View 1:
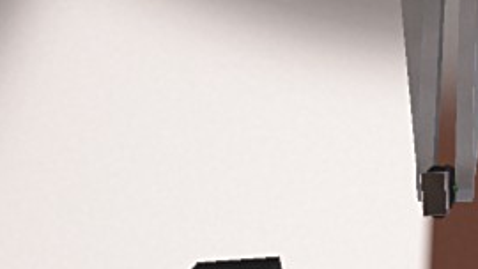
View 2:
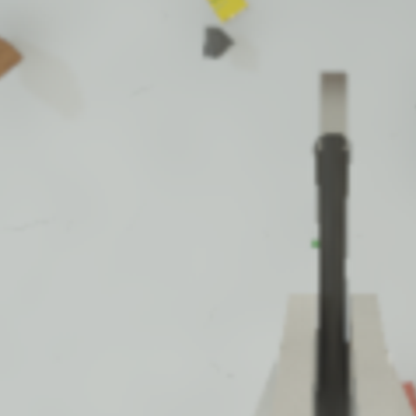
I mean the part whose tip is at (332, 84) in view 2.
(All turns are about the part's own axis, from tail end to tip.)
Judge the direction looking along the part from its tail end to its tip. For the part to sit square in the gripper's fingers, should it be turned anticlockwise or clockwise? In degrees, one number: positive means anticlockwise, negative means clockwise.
2.3
